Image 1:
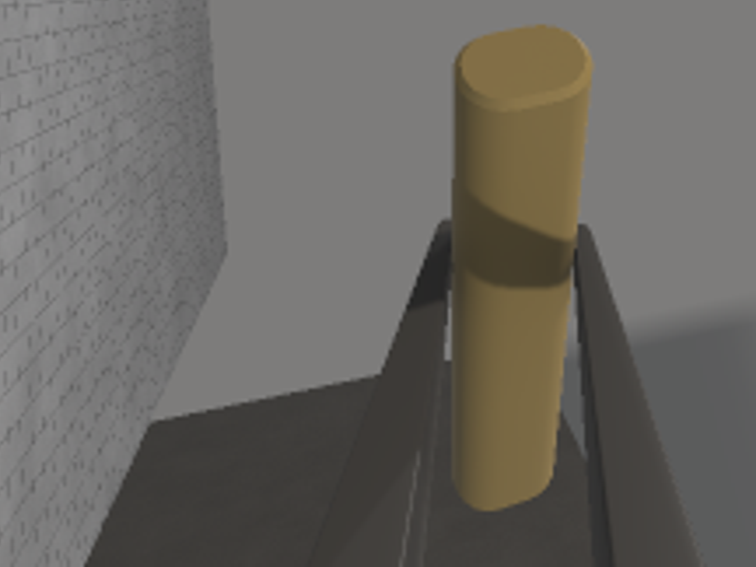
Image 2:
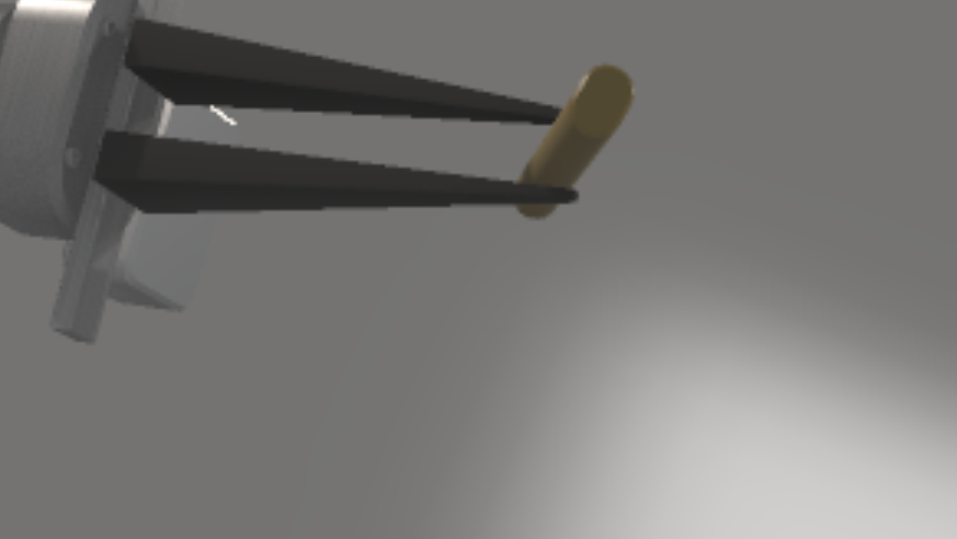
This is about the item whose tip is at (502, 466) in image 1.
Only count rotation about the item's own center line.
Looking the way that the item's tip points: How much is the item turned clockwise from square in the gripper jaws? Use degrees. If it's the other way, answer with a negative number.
-18

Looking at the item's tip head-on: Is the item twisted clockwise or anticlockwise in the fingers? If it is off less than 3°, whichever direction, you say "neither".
Clockwise

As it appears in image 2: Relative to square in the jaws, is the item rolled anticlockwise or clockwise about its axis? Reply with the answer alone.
Clockwise

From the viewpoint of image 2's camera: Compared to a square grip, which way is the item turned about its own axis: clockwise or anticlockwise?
Clockwise
